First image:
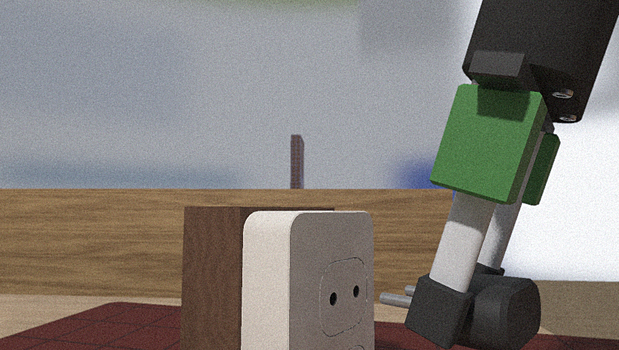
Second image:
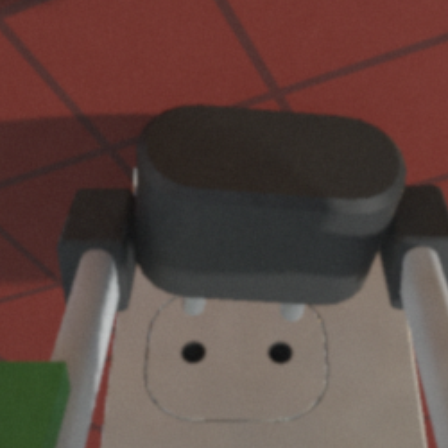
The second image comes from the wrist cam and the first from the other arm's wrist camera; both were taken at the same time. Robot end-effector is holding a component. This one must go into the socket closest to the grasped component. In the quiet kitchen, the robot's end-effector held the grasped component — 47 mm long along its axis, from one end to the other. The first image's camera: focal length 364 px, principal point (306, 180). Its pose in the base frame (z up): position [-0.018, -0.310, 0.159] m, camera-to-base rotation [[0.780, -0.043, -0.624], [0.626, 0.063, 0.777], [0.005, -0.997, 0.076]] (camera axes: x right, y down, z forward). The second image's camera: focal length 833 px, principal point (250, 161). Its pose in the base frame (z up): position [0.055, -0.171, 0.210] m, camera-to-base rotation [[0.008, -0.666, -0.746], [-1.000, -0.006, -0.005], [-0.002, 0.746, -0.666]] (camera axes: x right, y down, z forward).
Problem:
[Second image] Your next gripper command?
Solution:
Swing the component's rear end 6° to the left, pivoting on its tip. Move the component 1 mm to the left and 4 mm away from the viewer. Then push it straight in.
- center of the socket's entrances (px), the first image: (345, 295)
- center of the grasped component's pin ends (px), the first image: (394, 294)
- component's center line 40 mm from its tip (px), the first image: (501, 311)
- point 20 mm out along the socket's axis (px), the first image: (385, 302)
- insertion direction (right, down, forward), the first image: [-0.78, 0.04, 0.62]
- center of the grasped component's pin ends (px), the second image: (242, 309)
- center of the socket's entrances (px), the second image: (236, 352)
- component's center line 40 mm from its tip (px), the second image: (268, 180)
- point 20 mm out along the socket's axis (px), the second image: (236, 303)
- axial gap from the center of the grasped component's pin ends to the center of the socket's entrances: 25 mm
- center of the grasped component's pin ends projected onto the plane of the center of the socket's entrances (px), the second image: (242, 370)
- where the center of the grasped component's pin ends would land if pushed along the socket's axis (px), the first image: (343, 285)
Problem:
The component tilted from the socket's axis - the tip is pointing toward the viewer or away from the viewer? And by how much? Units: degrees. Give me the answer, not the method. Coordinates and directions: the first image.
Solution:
away, 6°
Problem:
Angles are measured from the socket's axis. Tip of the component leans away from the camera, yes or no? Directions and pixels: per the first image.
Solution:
Yes
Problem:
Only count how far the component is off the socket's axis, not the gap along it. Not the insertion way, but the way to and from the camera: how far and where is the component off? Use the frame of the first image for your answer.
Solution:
2 mm too close to the camera
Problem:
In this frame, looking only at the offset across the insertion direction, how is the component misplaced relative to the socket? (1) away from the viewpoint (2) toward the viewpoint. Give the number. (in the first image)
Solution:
2
